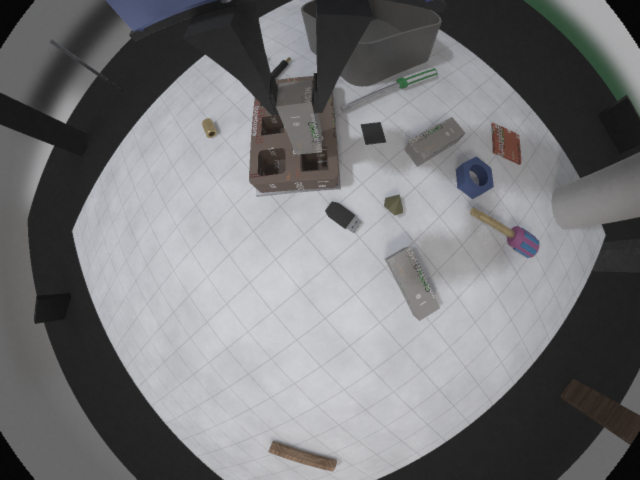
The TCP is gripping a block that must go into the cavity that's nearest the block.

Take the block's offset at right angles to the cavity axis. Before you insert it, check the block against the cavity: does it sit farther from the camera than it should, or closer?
Farther

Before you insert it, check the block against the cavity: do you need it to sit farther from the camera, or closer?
Closer

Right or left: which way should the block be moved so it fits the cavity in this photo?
right

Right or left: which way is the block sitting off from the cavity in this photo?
left

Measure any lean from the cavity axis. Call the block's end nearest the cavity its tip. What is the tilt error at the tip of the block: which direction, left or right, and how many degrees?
Right, 3°

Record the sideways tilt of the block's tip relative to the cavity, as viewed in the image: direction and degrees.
Right, 3°

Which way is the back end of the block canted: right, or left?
It's canted left.

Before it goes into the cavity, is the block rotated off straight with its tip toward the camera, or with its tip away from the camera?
It's rotated with its tip toward the camera.
